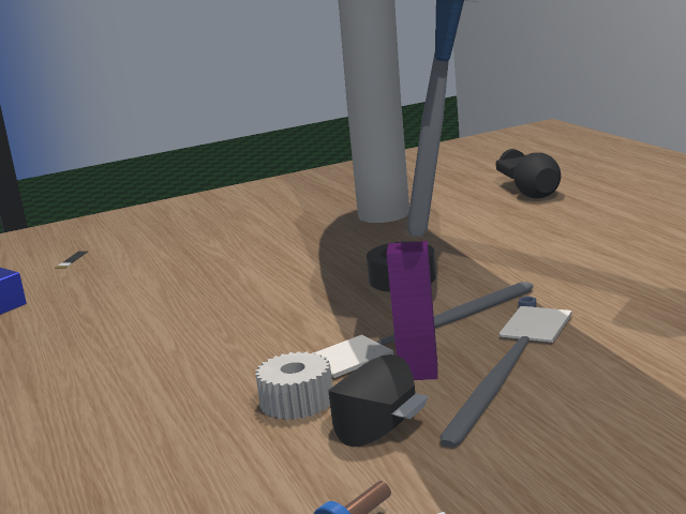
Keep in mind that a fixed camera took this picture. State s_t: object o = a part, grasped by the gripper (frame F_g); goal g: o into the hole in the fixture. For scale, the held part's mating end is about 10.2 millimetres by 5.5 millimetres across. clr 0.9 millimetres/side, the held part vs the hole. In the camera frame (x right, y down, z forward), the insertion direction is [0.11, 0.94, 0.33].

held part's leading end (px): (415,236)
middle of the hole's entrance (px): (407,247)
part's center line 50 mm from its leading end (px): (430,133)
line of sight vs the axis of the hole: 71°
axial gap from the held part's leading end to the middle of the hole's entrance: 10 mm
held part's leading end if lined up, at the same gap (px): (405,228)
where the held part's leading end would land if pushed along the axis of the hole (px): (417,254)
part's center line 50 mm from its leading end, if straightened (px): (407,135)
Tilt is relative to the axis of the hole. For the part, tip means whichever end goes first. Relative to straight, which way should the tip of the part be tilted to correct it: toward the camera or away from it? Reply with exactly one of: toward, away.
away
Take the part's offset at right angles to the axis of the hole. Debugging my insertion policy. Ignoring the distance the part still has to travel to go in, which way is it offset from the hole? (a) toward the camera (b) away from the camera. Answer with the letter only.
a
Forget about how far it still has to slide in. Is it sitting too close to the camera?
Yes
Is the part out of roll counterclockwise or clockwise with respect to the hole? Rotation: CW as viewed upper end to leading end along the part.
counterclockwise
